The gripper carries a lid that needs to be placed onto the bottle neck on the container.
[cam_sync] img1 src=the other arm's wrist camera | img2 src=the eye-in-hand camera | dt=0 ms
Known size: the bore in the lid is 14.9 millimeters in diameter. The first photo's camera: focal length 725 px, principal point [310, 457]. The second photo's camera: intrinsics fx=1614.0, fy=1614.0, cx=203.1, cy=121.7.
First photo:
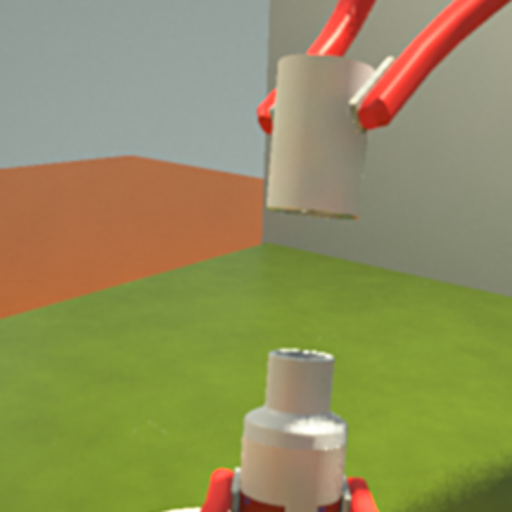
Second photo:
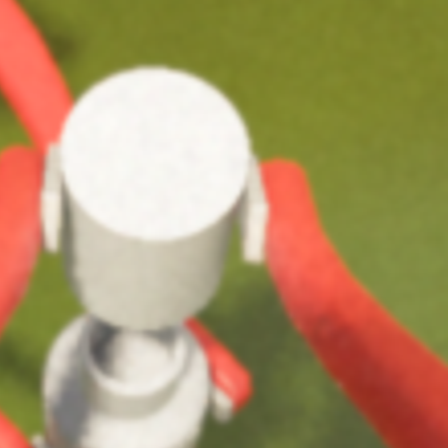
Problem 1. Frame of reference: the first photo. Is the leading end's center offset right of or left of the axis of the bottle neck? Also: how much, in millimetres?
0 mm
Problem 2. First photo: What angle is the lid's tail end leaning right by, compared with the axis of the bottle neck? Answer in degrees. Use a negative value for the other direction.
1
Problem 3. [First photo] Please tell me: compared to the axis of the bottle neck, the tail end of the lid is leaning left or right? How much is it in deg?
right, 1 deg
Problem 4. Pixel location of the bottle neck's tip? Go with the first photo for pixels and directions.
[301, 354]
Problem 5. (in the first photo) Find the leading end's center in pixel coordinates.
[312, 214]
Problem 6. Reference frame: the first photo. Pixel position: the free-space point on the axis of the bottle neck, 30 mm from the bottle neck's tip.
[314, 199]
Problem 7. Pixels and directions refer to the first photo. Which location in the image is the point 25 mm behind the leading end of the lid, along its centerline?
[326, 72]
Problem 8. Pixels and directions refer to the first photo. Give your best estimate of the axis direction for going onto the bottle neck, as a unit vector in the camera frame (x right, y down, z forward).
[-0.09, 0.96, 0.27]
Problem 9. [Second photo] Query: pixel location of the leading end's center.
[143, 254]
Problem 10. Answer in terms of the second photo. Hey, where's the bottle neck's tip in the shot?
[132, 343]
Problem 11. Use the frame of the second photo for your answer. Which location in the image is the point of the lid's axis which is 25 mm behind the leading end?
[154, 155]
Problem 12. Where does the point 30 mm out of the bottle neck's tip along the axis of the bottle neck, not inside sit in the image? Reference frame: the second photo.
[145, 247]
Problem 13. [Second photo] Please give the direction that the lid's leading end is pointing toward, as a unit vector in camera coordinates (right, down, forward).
[-0.08, 0.45, 0.89]
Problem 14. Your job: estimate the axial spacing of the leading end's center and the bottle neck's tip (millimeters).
27 mm
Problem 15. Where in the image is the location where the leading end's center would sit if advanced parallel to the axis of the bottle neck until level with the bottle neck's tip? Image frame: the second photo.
[132, 340]
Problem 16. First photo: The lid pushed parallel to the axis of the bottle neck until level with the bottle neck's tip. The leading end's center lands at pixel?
[301, 355]
